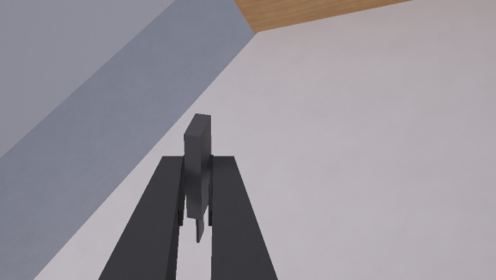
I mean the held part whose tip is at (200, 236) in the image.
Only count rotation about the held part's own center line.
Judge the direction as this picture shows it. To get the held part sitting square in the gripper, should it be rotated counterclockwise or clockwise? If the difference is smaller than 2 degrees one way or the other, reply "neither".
Counterclockwise
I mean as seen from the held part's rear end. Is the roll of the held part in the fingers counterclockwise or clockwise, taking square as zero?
Clockwise
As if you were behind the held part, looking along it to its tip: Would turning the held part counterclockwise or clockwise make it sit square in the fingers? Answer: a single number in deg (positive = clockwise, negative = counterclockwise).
-14
